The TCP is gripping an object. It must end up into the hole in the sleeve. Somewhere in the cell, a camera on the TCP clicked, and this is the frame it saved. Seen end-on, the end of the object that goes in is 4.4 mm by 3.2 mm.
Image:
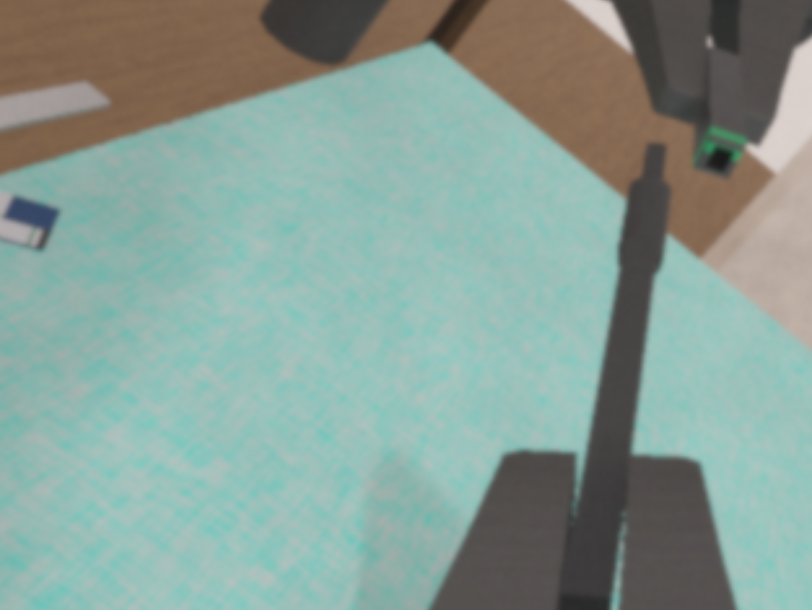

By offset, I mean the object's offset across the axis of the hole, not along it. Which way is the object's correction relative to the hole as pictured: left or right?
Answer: Right

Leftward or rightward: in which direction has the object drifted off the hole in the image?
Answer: Leftward

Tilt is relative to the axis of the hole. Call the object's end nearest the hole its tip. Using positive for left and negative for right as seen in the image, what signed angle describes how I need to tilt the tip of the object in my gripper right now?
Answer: 3°

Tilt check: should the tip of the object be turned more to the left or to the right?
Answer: left

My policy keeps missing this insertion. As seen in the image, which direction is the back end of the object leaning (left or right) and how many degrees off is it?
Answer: Left, 3 degrees

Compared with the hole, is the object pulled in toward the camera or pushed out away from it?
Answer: Pulled in

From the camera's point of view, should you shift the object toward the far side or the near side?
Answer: The far side
